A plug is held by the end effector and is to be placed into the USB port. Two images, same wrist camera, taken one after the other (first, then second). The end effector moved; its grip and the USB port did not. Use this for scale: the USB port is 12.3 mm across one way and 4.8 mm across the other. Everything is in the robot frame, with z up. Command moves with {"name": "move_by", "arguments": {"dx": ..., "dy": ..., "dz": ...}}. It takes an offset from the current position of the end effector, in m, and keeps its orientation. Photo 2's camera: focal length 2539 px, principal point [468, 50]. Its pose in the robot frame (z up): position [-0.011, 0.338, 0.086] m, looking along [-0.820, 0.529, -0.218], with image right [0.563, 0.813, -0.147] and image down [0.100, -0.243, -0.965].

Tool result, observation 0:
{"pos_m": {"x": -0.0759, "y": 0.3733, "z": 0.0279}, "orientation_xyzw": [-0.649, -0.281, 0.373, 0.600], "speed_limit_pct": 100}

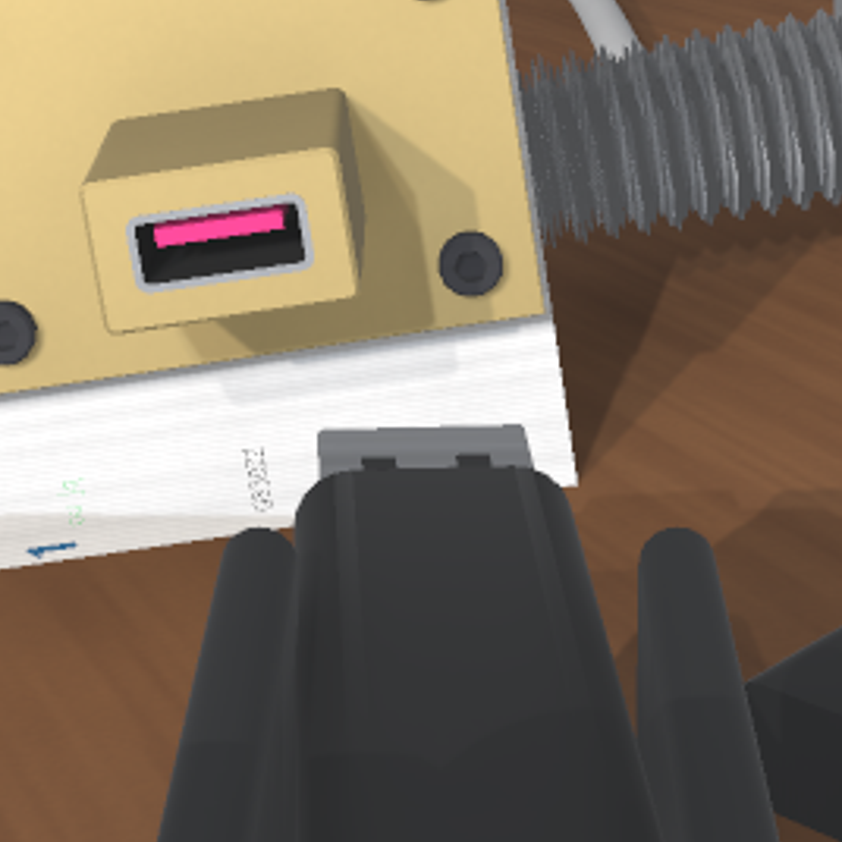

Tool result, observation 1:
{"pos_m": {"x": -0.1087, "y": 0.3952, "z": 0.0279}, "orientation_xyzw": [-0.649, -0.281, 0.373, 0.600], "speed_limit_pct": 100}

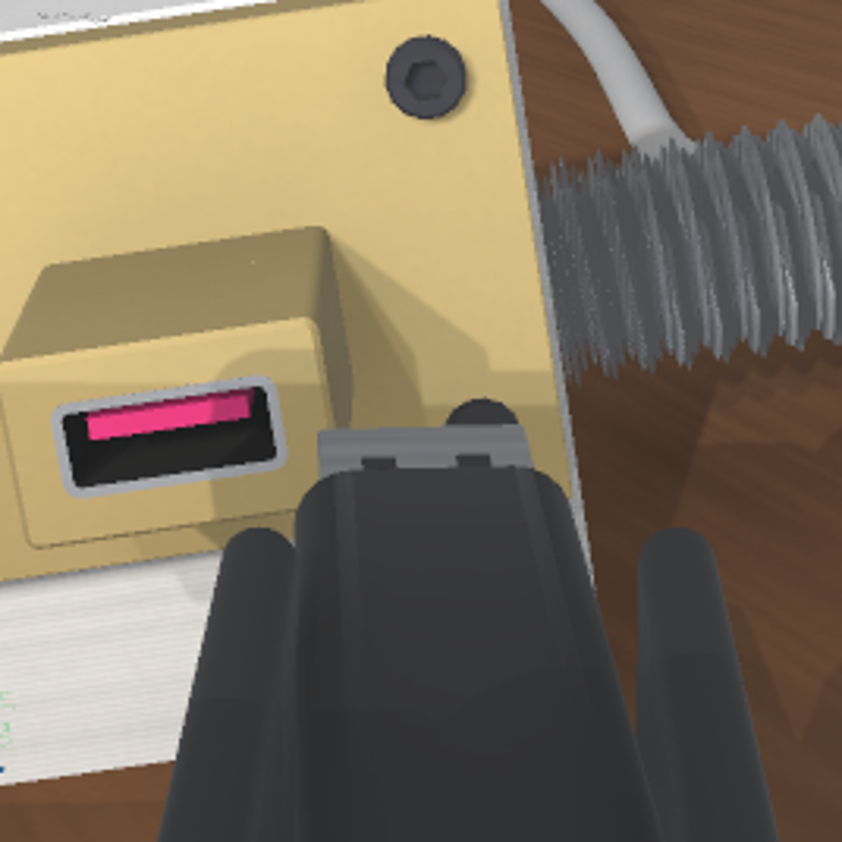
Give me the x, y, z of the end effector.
{"x": -0.1087, "y": 0.3952, "z": 0.0279}
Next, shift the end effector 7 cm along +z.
{"name": "move_by", "arguments": {"dx": 0.0000, "dy": 0.0000, "dz": 0.0700}}
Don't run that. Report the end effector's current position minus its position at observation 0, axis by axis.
{"x": -0.0328, "y": 0.0219, "z": 0.0000}
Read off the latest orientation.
[-0.649, -0.281, 0.373, 0.600]
